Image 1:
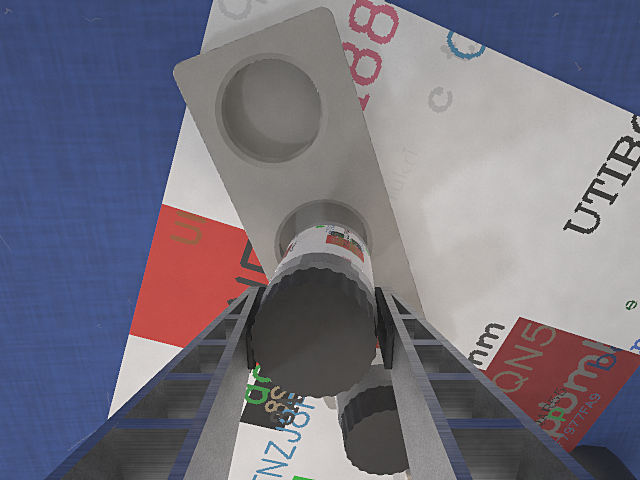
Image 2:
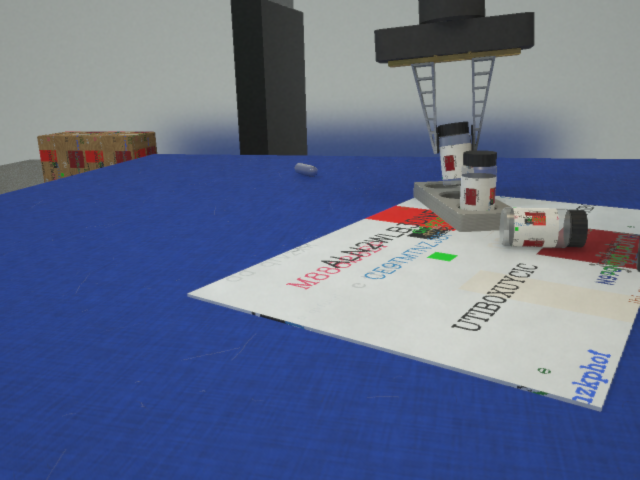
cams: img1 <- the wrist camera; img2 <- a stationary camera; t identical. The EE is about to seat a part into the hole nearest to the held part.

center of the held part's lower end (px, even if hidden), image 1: [328, 261]
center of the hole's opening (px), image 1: [323, 246]
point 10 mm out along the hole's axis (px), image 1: [325, 256]
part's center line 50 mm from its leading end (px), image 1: [318, 315]
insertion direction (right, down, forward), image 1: [-0.07, -0.39, 0.92]
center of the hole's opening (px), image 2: [457, 194]
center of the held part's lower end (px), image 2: [459, 184]
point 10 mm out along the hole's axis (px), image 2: [458, 185]
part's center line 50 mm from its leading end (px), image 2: [454, 138]
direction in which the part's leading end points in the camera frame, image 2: [0.13, 0.99, 0.11]
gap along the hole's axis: 11.4 mm
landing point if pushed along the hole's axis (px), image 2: [458, 195]
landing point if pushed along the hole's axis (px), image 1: [325, 249]
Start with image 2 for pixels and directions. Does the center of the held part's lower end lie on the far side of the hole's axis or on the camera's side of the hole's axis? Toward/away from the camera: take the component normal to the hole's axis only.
camera's side
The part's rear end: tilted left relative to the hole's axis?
yes
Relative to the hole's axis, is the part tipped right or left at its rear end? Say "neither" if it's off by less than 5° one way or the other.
left
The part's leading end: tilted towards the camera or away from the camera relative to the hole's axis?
towards
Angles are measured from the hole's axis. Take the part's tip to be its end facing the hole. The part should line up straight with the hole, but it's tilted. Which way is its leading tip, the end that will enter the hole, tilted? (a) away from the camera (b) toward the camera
b
